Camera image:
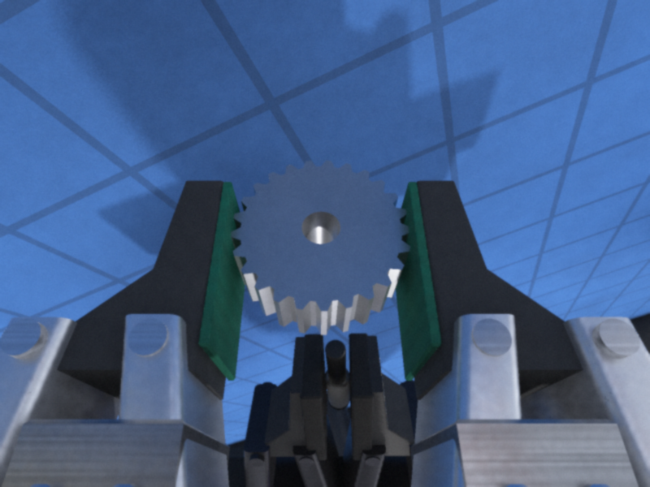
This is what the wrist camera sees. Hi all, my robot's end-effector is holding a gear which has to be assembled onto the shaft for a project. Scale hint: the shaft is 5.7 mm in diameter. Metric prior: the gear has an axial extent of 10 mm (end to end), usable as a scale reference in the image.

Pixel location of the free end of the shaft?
(335, 349)
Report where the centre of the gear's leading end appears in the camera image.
(320, 258)
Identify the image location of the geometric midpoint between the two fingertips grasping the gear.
(320, 215)
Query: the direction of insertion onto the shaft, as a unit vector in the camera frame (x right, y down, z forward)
[0.06, 0.56, 0.83]
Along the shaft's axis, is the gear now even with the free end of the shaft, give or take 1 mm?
No
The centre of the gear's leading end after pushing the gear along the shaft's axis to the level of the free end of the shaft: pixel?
(330, 349)
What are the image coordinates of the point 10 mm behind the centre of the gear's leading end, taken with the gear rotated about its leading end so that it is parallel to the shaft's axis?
(317, 224)
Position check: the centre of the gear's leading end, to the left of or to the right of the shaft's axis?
Left
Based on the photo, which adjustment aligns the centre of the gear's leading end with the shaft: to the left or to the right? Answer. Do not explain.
Right
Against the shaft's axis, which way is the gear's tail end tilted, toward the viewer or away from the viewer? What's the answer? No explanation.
Toward
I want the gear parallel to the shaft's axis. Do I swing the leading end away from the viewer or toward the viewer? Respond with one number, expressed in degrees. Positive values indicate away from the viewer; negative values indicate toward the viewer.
-3
